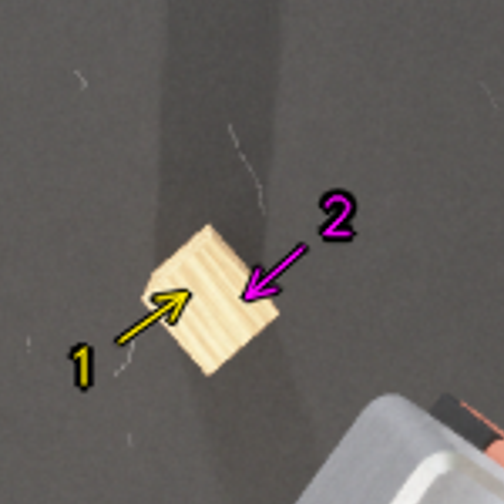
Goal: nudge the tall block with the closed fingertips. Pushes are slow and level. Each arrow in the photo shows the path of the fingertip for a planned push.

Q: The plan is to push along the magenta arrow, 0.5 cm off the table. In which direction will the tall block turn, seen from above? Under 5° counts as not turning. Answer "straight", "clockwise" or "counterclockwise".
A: clockwise
